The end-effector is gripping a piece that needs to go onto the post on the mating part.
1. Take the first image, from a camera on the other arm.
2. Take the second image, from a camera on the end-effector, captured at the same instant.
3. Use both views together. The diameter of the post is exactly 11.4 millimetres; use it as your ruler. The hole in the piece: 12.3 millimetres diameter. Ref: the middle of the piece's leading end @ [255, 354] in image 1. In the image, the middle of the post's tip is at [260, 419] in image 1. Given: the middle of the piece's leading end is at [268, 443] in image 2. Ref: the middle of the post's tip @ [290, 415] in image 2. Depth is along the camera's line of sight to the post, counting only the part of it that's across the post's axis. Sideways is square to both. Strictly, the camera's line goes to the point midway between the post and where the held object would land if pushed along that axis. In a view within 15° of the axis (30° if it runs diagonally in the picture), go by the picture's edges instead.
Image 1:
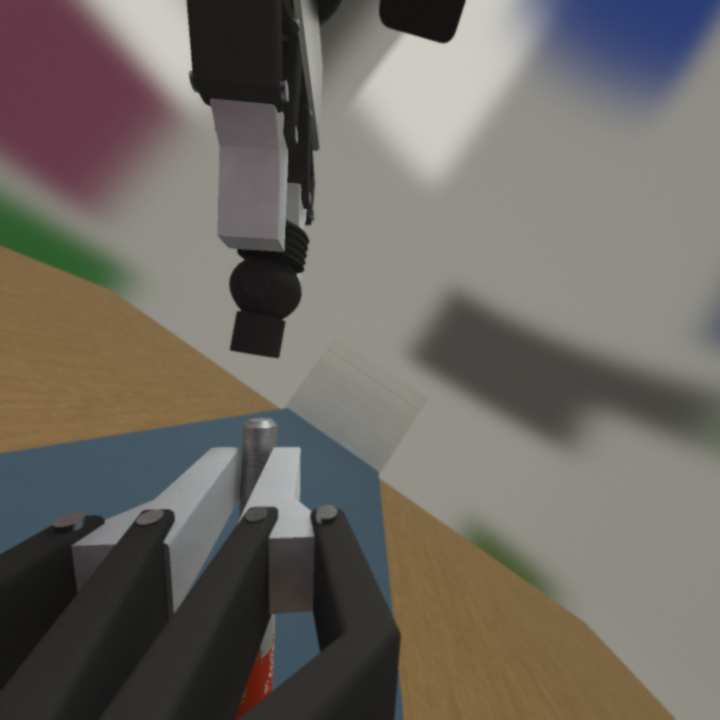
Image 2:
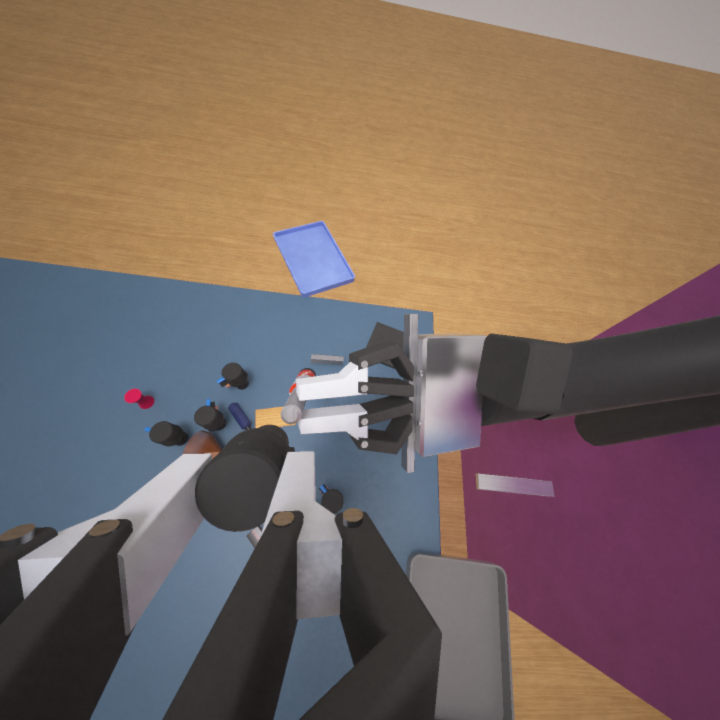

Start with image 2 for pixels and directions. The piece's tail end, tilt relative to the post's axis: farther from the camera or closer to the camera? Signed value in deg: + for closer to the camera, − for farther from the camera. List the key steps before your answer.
If it were straight, the piece would be seen about 27° from end-on
It's seen about 19° from end-on
Its tail end leans 27 - 19 = 8° closer to the camera, so its leading end points farther from the camera
So: 8
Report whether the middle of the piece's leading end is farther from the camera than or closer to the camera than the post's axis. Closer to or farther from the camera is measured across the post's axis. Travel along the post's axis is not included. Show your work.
Image 2: leading end at [268, 443], post at [290, 415]
Image 1: leading end at [255, 354], post at [260, 419]
Let g be the gap along the axis, d the offset away from image 2's camera, and s the offset to the right in image 2
s ≈ -3.9 mm
In image 2 it looks 15.1 mm out along the axis: 0.35 g + 0.94 d + 0.03 s = 15.1
In image 1 it looks 24.7 mm out along the axis: 0.99 g + 0.1 d - 0.11 s = 24.7
Solving: g = 23.8 mm, d = 7.3 mm
So: farther
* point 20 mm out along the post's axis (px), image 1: [263, 364]
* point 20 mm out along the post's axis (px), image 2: [284, 429]
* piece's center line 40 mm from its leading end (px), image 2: [247, 479]
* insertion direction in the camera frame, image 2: [-0.13, -0.15, 0.98]
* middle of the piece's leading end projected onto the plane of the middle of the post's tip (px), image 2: [278, 424]
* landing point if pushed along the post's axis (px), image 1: [252, 416]
